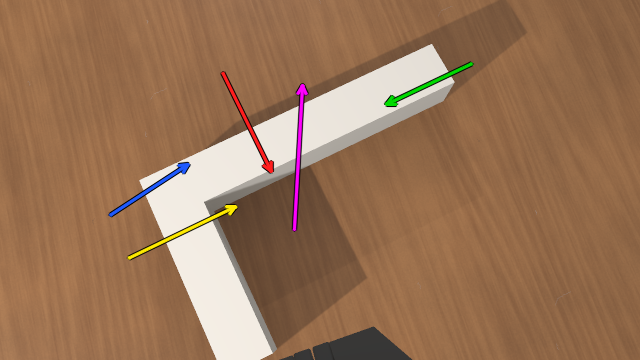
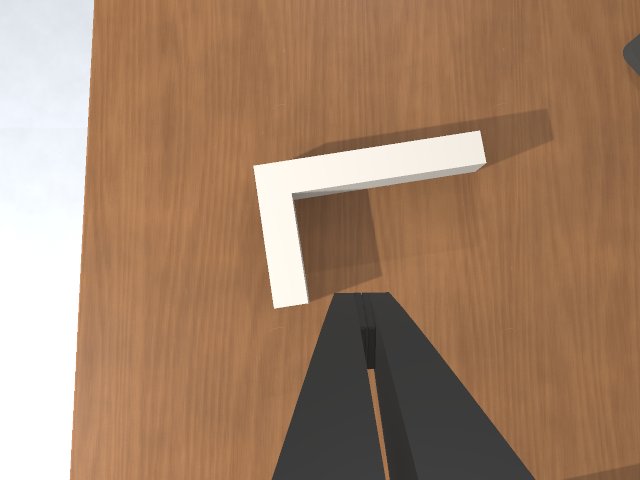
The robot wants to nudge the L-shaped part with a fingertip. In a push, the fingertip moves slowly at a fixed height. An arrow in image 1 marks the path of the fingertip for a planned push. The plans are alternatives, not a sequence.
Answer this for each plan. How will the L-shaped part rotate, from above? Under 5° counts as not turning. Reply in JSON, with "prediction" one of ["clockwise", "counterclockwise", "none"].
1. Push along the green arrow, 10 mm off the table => {"prediction": "none"}
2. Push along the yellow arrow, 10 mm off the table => {"prediction": "none"}
